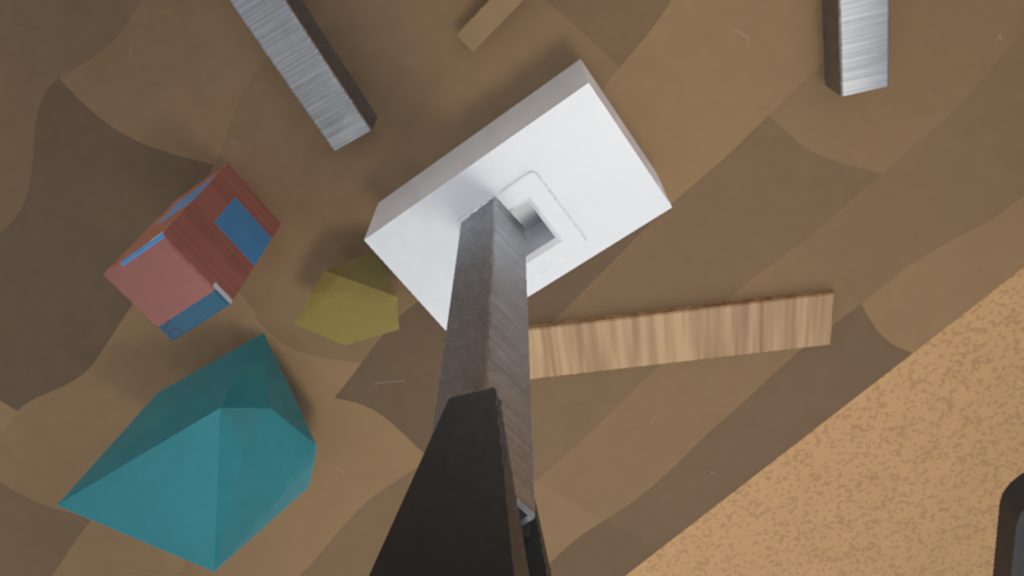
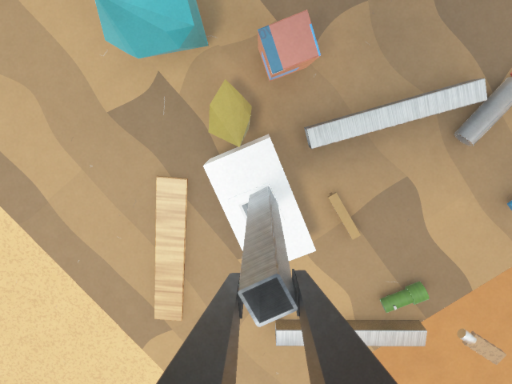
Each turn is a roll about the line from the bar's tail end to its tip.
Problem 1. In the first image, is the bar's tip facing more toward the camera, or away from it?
away
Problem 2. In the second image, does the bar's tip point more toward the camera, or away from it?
away
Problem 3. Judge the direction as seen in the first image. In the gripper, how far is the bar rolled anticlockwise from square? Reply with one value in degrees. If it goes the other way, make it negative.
24
